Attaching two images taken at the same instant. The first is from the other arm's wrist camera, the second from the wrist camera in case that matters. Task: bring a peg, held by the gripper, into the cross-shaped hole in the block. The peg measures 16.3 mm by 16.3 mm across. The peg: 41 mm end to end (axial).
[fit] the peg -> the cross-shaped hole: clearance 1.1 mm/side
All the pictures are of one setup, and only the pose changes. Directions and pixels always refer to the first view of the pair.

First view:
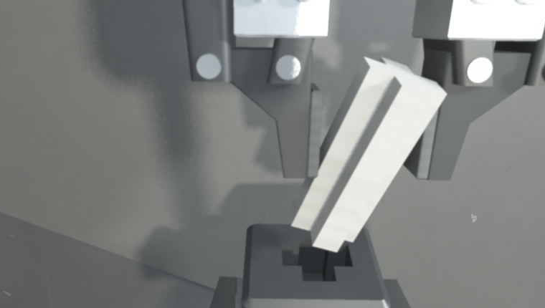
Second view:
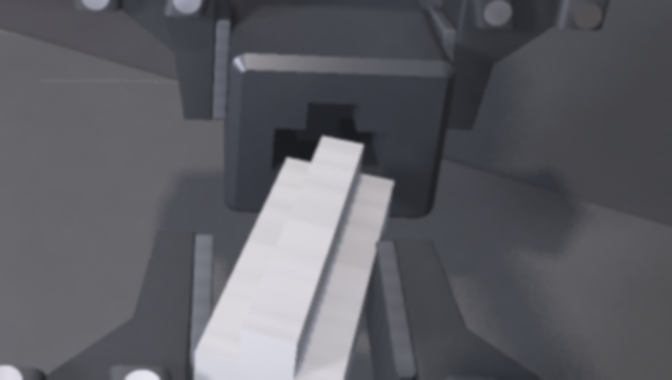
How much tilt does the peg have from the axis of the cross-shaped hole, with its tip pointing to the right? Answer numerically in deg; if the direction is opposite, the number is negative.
-18
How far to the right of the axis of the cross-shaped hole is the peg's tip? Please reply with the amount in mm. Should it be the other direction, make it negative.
0.4
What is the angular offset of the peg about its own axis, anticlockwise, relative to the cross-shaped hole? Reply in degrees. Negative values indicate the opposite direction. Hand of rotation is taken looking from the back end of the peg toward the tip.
0
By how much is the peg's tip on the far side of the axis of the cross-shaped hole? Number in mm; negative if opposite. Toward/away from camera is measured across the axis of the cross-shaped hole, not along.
-1.7
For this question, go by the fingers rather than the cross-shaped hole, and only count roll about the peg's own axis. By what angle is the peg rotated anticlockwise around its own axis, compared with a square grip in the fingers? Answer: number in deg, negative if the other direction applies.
0
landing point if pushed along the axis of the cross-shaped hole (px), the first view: (317, 259)
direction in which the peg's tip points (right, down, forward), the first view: [-0.32, 0.78, 0.53]

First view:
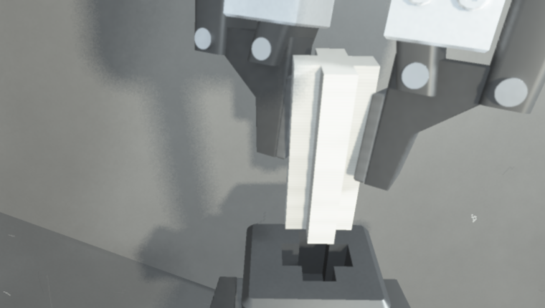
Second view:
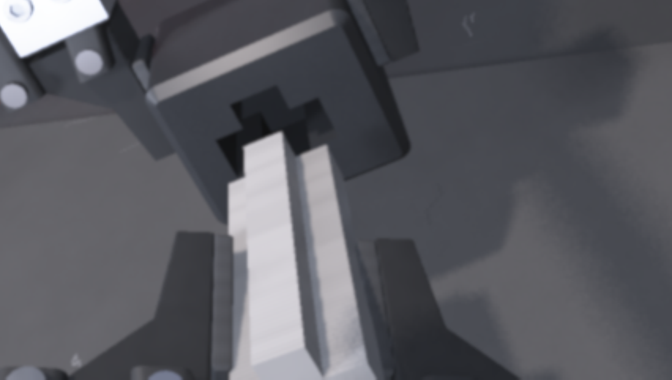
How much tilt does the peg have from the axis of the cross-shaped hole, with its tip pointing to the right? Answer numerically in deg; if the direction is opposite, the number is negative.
0
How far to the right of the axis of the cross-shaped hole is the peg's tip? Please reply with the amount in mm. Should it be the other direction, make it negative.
-0.7
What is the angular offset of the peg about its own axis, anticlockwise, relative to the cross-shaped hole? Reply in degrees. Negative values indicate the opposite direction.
0
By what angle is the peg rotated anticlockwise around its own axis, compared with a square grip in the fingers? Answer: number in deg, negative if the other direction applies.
29
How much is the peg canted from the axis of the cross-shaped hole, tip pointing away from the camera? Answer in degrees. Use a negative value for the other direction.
0
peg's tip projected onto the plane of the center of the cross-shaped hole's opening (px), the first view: (313, 254)
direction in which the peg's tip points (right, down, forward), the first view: [-0.01, 0.83, 0.55]

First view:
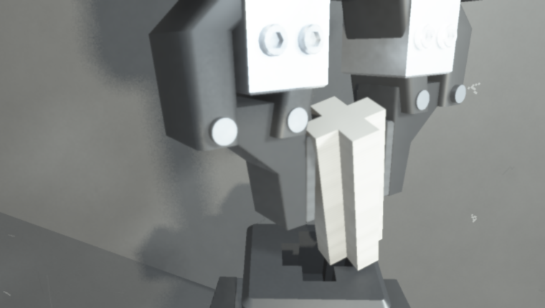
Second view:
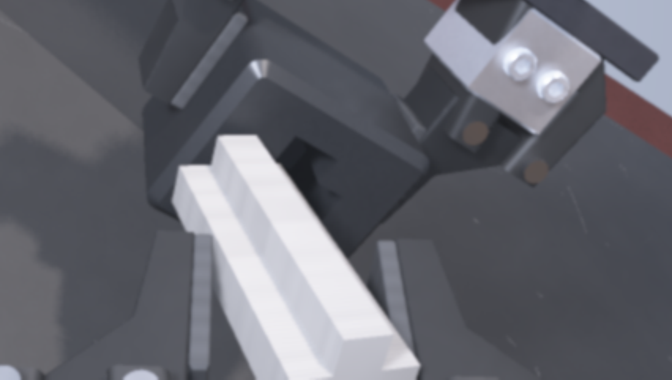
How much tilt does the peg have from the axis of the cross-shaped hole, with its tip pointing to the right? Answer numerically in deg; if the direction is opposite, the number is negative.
8
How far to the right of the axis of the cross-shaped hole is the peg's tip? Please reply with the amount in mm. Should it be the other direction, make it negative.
8.5
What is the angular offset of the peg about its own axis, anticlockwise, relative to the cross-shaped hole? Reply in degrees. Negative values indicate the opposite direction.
24
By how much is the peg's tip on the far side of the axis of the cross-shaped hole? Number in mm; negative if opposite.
4.2
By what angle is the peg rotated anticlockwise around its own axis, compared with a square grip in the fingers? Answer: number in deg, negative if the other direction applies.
-9
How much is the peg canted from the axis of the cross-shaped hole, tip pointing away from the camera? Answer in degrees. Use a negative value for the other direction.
10
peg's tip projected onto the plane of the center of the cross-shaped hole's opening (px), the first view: (349, 249)
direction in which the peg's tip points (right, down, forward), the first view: [0.17, 0.75, 0.64]

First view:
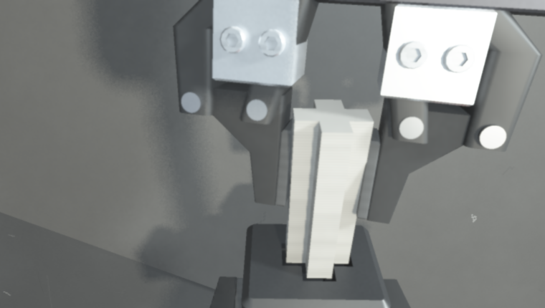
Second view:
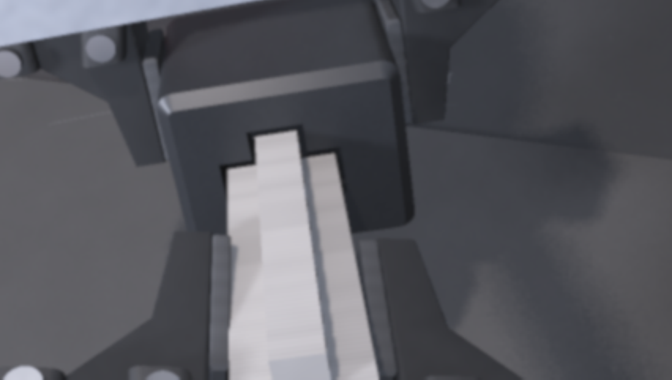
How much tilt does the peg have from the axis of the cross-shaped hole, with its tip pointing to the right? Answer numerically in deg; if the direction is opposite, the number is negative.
0
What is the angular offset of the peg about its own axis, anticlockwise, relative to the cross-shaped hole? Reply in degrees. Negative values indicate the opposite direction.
0
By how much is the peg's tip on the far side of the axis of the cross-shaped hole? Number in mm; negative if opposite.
-0.2
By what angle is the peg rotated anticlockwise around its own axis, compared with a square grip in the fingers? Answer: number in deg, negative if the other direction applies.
13
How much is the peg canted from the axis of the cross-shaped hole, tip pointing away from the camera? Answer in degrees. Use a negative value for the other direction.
0
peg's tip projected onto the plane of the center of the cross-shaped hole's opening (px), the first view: (316, 255)
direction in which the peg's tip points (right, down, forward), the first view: [-0.01, 0.84, 0.55]
